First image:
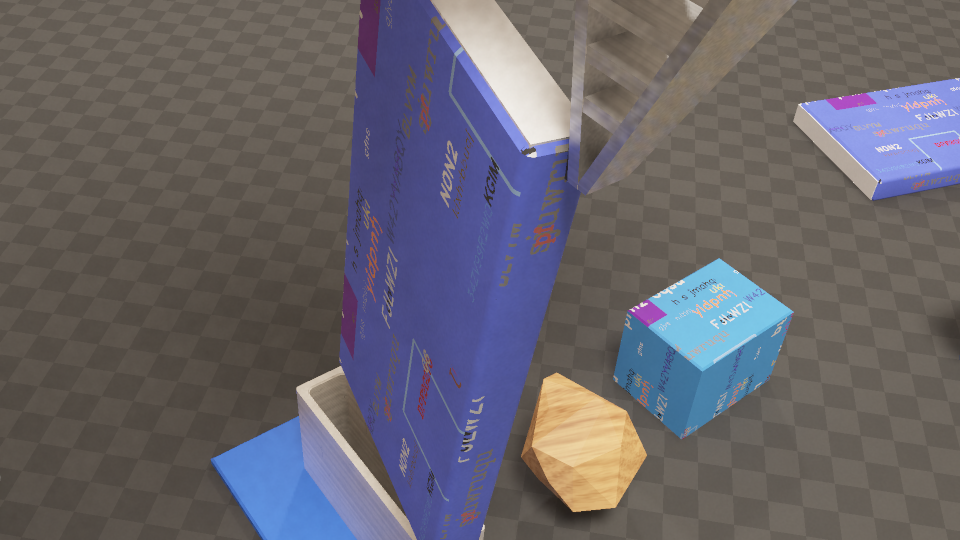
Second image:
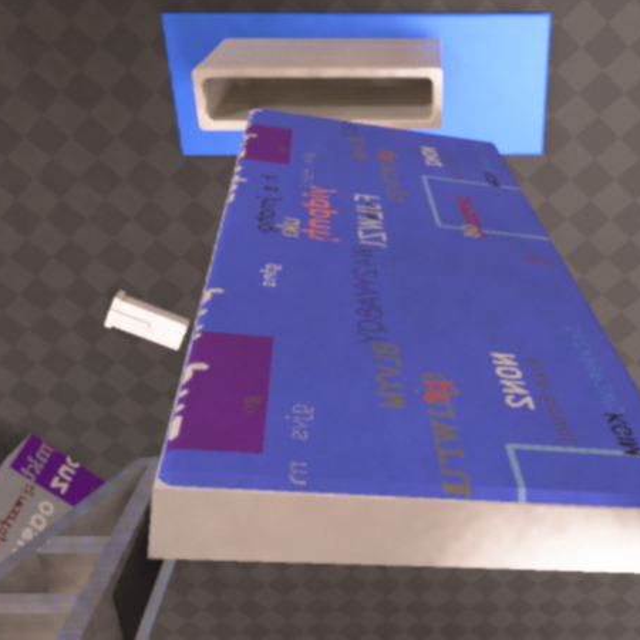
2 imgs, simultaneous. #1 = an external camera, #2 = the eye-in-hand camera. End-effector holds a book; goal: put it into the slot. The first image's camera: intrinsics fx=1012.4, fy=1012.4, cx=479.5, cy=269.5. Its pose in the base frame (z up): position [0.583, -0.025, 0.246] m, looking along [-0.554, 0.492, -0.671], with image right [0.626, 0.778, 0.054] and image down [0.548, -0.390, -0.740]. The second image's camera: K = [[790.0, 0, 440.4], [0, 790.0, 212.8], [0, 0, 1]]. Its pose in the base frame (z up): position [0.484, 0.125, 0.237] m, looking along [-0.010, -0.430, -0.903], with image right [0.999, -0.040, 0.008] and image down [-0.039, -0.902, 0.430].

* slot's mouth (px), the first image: (385, 454)
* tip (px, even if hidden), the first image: (402, 452)
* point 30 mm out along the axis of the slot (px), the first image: (384, 374)
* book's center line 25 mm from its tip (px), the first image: (412, 389)
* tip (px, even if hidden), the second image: (373, 145)
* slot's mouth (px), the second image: (319, 99)
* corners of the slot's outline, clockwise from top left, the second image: (202, 78), (433, 77), (433, 120), (207, 121)
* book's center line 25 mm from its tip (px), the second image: (381, 185)
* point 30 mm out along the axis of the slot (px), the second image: (301, 139)
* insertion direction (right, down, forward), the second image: [-0.01, -0.43, 0.90]
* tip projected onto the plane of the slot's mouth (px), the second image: (379, 117)
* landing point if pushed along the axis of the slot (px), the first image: (402, 505)
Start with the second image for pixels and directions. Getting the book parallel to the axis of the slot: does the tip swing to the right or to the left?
right
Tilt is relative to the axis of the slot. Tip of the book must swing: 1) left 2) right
2
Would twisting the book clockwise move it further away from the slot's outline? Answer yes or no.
Yes
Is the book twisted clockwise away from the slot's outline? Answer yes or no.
Yes
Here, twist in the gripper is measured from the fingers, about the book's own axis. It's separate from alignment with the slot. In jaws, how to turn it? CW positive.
-11°
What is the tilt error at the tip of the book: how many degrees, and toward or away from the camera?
3° away from the camera
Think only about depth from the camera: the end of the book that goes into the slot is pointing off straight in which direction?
Away from the camera
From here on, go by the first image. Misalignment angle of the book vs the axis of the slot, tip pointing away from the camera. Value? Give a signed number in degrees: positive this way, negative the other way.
6
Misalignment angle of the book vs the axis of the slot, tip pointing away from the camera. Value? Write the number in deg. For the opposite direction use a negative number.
6
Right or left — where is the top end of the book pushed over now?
It is pushed over to the right.
